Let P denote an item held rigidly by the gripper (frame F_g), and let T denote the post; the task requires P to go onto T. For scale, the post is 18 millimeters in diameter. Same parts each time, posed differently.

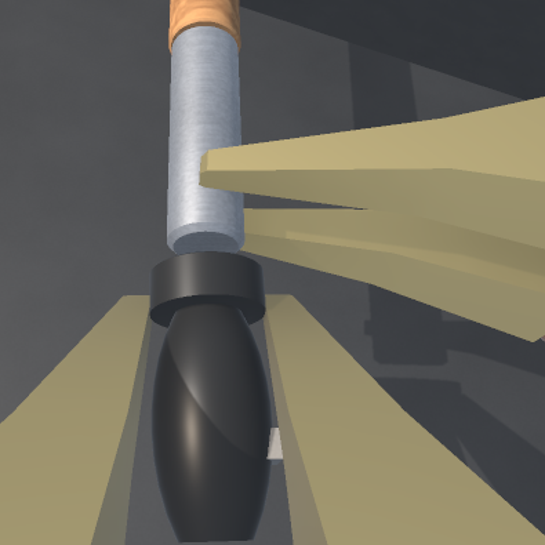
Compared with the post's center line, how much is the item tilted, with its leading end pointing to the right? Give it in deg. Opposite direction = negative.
-2

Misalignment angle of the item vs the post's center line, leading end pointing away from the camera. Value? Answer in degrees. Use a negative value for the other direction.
-3
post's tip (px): (205, 247)
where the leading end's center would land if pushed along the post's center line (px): (206, 253)
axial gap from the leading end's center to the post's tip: 5.4 mm

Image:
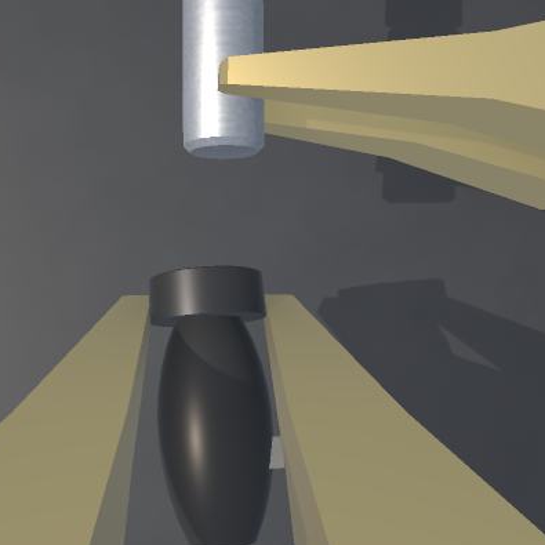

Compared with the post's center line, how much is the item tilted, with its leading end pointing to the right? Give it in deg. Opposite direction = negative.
-3

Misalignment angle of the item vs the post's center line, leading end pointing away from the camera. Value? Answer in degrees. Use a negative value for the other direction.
+10
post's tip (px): (223, 152)
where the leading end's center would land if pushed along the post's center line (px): (204, 156)
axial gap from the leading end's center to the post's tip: 27.5 mm

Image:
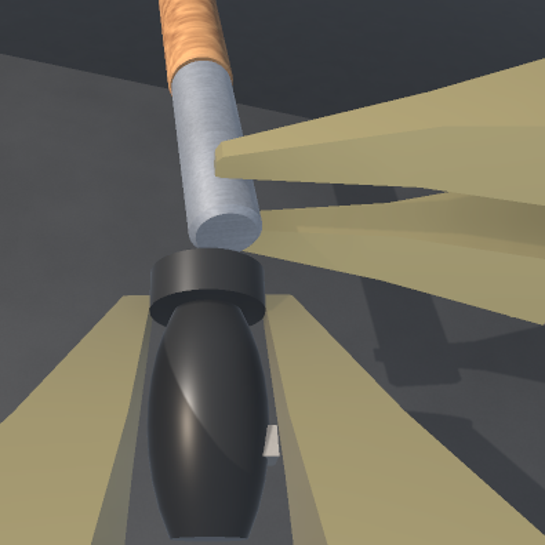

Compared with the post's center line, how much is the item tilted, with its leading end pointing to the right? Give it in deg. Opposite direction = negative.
+7

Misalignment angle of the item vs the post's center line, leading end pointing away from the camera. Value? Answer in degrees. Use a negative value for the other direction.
-12
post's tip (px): (226, 235)
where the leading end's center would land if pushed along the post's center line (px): (202, 238)
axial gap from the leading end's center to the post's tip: 10.8 mm
